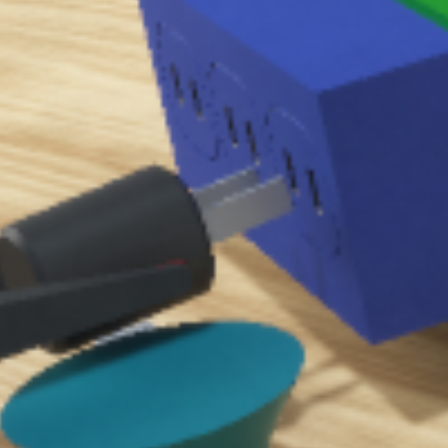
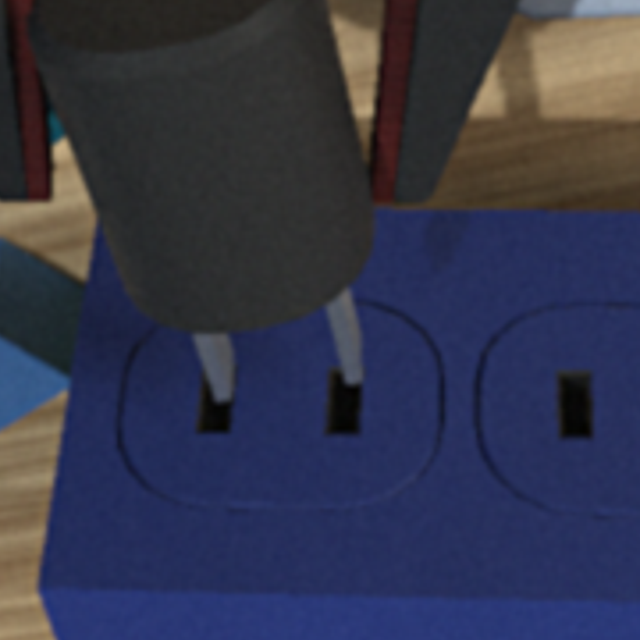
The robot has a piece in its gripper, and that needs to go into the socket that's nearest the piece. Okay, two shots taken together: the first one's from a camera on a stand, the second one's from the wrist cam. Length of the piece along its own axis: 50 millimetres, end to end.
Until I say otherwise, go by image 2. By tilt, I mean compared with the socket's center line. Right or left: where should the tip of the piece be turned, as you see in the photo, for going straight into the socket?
left

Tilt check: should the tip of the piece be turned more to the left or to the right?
left

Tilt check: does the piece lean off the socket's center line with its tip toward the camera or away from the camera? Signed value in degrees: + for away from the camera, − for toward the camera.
-4

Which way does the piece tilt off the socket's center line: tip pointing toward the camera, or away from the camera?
Toward

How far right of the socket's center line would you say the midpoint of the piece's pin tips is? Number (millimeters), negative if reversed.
1

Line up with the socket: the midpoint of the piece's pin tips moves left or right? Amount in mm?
Left, 1 mm

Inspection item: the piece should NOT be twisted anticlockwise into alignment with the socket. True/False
True

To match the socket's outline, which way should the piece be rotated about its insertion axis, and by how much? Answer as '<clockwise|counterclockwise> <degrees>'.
clockwise 5
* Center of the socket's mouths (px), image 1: (302, 181)
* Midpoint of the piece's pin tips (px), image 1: (274, 187)
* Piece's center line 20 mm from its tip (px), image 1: (176, 229)
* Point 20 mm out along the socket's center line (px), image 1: (198, 214)
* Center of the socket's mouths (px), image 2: (280, 399)
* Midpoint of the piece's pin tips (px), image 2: (289, 369)
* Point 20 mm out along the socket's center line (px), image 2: (263, 269)
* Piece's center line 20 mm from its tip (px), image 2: (246, 226)
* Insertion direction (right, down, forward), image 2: [0.12, 0.53, 0.84]
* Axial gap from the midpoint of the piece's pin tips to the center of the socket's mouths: 5 mm
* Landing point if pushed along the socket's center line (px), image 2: (293, 399)
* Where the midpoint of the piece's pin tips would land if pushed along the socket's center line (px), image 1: (300, 179)

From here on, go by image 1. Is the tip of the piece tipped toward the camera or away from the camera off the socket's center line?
Away

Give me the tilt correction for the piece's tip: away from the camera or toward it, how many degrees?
Toward the camera, 6°
